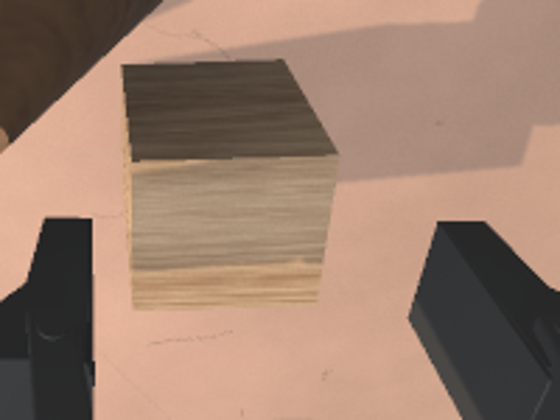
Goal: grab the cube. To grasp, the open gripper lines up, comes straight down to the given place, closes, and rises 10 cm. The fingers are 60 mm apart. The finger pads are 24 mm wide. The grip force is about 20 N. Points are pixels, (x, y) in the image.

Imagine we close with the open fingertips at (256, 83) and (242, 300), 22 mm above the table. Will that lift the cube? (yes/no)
yes
